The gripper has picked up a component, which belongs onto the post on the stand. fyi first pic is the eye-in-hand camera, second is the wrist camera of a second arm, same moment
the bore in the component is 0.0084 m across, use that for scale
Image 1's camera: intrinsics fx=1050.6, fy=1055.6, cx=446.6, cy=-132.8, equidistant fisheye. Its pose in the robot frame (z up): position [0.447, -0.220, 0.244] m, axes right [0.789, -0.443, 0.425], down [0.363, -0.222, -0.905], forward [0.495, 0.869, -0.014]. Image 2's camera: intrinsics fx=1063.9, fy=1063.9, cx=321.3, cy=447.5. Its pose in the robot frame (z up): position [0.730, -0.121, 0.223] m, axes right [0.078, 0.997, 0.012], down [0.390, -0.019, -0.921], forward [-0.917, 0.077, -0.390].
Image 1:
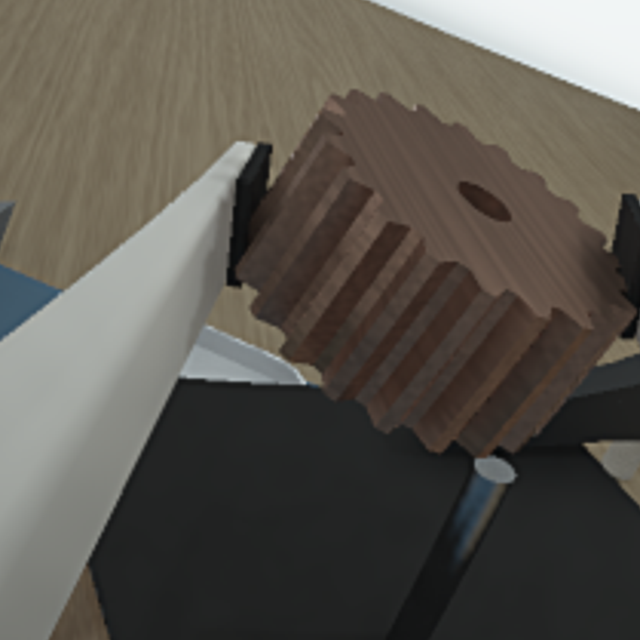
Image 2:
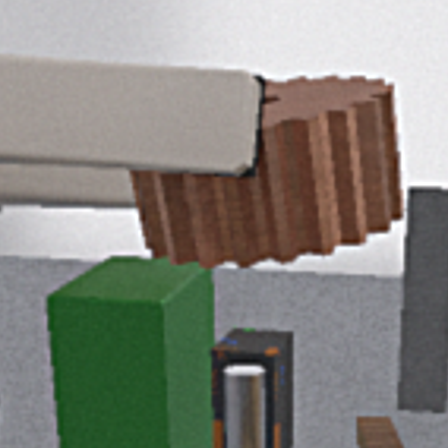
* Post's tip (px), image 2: (244, 370)

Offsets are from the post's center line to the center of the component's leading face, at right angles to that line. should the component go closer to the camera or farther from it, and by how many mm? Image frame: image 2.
closer to the camera, 23.4 mm

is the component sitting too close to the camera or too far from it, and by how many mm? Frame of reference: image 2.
too far from the camera, 23.4 mm
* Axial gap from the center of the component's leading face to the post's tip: 22.3 mm
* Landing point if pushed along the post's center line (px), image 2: (275, 343)
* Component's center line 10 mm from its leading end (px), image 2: (267, 172)
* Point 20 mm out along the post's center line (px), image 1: (544, 366)
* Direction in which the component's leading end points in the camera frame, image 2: [0.12, 0.88, 0.46]
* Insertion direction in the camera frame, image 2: [0.00, 0.96, 0.29]
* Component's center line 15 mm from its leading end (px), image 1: (453, 245)
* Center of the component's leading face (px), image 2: (274, 225)

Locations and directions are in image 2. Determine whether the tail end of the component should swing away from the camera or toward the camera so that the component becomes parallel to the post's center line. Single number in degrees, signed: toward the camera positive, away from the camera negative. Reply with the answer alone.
-10
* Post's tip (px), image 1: (494, 469)

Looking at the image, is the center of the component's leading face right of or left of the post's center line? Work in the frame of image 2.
Right

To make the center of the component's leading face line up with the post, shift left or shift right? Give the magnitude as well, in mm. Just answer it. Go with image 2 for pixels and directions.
5.7 mm left
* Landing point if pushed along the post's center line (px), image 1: (344, 447)

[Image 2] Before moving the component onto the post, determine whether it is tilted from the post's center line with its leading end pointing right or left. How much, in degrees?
8 degrees right

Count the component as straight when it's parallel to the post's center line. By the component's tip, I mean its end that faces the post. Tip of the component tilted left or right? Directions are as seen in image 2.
Right
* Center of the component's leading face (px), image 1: (394, 325)
